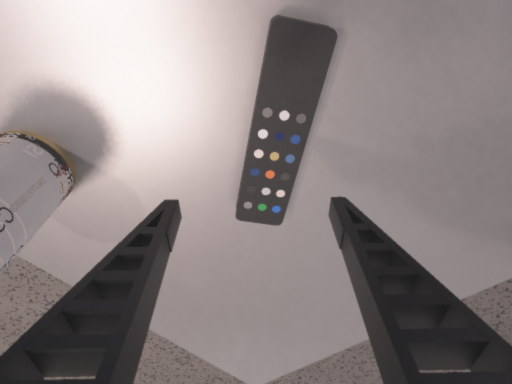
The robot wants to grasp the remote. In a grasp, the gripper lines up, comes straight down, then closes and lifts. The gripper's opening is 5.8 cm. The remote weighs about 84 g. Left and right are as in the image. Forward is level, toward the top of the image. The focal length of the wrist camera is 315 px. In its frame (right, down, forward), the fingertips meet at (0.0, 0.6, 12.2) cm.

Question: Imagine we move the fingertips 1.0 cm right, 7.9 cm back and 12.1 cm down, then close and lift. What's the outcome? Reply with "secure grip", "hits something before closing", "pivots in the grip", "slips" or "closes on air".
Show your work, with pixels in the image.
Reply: Open fingertips: (231, 198) and (299, 197)
Their height above the table: 0.8 cm
Way in: clear.
The fingers overlap it by 0.9 cm from their tips.
Width at the pads: 4.2 cm
Once gripped, the pads press on it about 10° from head-on.
Weight: about 84 g
Center of mass: (277, 137), 5.7 cm horizontally from the middle of where it's gripped
The pads can hold that.
Answer: secure grip

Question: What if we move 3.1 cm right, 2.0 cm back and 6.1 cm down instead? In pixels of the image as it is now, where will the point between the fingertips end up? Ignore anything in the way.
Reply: (306, 173)

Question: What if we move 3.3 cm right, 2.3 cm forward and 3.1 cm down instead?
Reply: (330, 120)
